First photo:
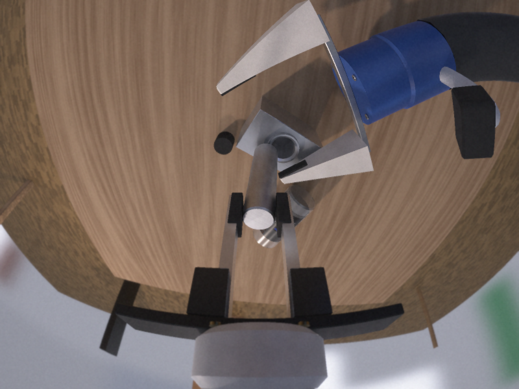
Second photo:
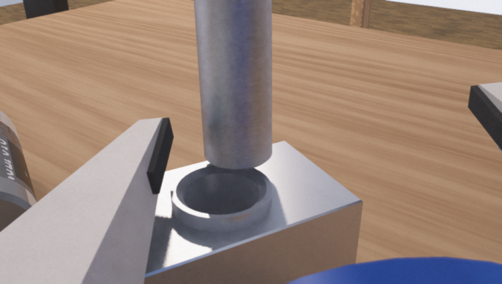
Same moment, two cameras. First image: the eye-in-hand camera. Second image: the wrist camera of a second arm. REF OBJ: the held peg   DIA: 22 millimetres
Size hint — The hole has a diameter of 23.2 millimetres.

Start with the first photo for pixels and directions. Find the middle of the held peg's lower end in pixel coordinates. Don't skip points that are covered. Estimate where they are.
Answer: (265, 153)
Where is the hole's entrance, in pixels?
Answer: (283, 149)
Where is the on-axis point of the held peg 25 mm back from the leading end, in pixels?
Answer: (264, 168)
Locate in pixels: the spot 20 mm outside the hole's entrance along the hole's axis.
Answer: (284, 159)
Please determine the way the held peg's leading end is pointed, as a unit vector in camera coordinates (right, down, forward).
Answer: [0.08, -0.66, 0.75]
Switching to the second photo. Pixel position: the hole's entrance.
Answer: (221, 187)
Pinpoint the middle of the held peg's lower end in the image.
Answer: (238, 155)
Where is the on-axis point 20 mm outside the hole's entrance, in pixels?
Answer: (218, 127)
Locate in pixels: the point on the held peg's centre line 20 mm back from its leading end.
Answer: (236, 97)
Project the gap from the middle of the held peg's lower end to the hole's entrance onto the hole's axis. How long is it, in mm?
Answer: 2.0 mm
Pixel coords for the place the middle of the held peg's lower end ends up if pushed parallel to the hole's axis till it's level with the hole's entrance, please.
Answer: (238, 161)
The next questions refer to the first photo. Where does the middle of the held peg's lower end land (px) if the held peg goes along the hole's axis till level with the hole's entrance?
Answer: (266, 152)
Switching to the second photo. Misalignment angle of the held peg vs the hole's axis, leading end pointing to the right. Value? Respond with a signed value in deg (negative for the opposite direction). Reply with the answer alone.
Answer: 0.7
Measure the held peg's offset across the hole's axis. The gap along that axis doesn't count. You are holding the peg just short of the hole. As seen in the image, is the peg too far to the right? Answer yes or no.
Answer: Yes
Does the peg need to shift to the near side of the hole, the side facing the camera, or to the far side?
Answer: near
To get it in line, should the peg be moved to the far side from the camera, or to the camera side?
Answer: To the camera side, 15.4 mm.
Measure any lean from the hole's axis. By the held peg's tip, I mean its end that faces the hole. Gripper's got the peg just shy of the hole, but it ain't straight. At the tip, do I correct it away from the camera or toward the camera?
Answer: Away
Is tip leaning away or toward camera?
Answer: toward
